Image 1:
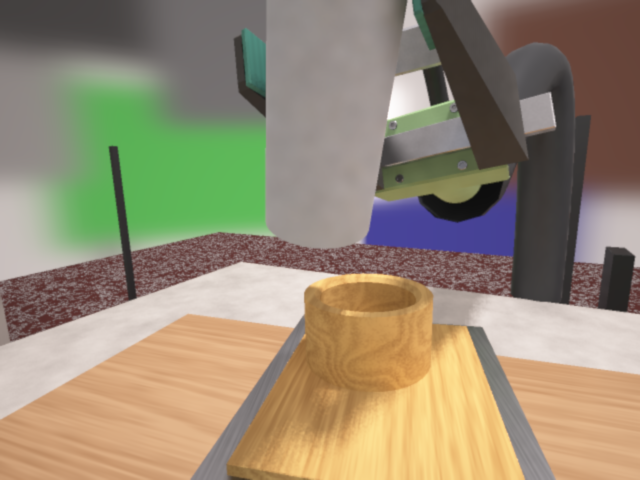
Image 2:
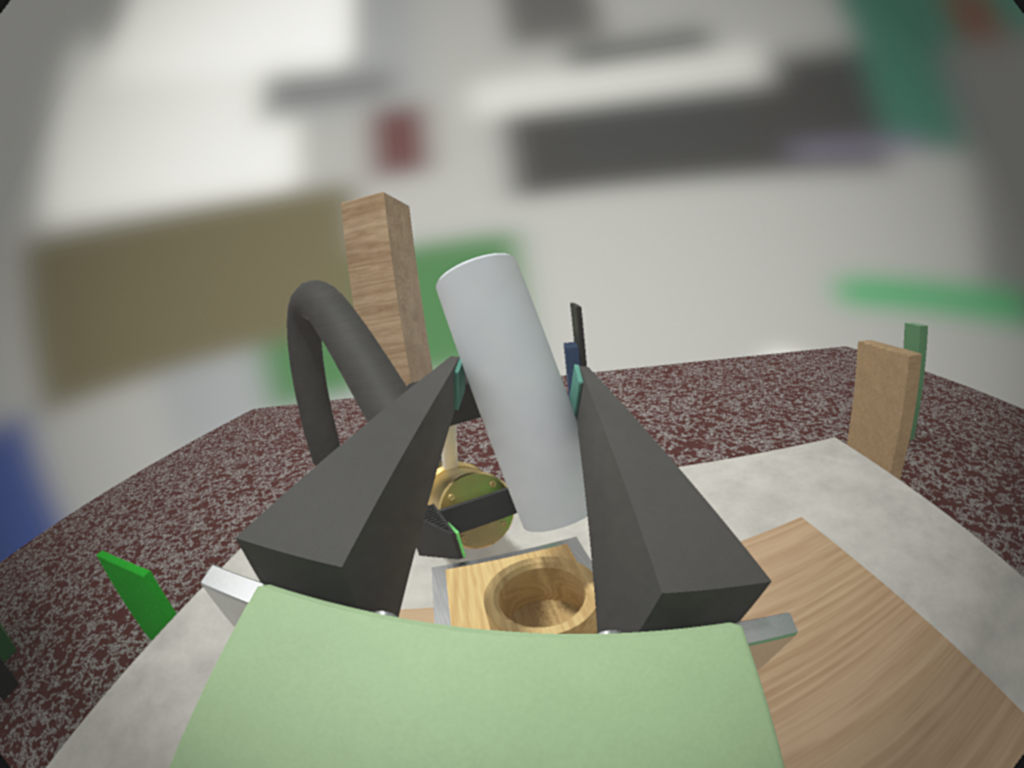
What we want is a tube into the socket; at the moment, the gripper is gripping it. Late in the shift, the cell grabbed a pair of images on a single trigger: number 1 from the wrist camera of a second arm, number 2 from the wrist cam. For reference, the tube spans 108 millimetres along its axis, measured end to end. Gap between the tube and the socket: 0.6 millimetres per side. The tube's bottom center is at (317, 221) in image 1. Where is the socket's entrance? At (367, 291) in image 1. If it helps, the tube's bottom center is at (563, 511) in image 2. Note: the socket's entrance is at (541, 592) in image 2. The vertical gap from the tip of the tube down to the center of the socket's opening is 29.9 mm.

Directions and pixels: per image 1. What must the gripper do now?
Tilt the tube's top 6.9° to the left and 18.9° further from the camera, pivoting on its bottom. Move the tube 18.2 mm to the right and 11.0 mm further from the camera. Then push it straight in.
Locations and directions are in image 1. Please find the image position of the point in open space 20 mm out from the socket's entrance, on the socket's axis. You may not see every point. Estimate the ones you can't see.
(367, 242)
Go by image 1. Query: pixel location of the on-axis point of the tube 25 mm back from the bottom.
(323, 151)
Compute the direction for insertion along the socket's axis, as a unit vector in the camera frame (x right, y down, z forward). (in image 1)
[0.02, 0.98, 0.19]
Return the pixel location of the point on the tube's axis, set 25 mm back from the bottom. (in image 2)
(543, 458)
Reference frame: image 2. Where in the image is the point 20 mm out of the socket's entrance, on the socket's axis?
(537, 558)
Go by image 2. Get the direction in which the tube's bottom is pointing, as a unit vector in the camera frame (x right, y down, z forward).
[0.34, 0.94, -0.03]
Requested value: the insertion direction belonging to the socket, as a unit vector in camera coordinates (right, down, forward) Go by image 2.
[0.13, 0.96, 0.24]
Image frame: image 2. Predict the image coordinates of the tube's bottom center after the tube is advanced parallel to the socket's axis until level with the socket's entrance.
(567, 564)
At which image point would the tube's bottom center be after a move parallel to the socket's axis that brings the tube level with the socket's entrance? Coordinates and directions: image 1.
(319, 301)
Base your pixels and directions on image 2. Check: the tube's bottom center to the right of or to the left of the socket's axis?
right
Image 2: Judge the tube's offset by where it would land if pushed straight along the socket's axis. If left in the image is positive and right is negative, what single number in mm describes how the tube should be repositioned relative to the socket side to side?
+12.6 mm
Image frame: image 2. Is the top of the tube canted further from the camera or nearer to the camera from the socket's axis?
further
